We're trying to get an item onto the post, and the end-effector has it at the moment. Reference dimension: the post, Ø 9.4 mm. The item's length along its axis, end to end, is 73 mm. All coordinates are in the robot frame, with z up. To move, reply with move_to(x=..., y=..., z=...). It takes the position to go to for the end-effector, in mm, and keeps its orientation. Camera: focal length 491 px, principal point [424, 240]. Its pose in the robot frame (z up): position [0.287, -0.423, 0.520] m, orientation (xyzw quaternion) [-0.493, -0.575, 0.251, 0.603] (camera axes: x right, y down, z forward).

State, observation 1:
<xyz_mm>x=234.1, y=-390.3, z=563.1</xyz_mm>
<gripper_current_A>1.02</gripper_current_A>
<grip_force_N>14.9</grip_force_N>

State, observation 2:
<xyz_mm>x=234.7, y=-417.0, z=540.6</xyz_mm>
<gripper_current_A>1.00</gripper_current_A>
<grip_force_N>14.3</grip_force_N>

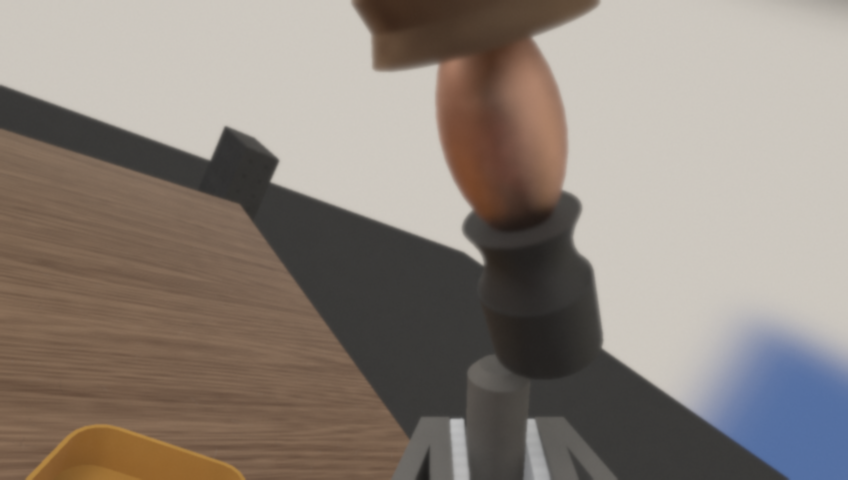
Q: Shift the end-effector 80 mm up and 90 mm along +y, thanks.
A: move_to(x=234.7, y=-327.0, z=620.6)
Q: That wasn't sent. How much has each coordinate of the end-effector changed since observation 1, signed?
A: x=0.6, y=-26.7, z=-22.5
